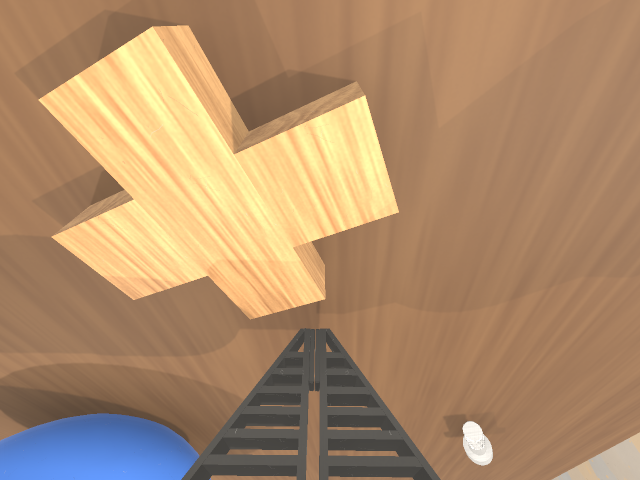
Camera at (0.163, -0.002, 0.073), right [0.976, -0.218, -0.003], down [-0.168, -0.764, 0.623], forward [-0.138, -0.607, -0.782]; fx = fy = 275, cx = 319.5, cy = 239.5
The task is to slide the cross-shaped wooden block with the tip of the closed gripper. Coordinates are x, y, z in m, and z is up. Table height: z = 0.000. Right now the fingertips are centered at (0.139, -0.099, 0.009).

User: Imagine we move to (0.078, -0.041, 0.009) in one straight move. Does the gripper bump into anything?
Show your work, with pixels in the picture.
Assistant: Path of the gripper's tip: (315, 333) to (84, 254)
Height above the table: 0.009 m to 0.009 m
After 0.030 m, a finger hits the cross-shaped wooden block at (250, 319).
Answer: Yes

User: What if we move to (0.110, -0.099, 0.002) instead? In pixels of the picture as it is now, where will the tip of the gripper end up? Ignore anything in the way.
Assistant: (252, 328)

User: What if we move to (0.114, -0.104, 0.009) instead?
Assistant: (261, 346)
